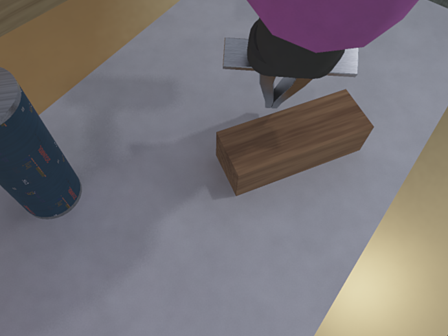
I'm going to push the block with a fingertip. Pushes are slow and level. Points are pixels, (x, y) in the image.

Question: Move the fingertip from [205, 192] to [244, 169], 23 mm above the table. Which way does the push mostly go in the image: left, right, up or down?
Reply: right

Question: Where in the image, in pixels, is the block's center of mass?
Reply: [292, 141]

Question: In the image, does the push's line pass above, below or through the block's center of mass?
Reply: Through it

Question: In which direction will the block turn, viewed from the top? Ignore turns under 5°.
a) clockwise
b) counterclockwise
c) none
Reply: c
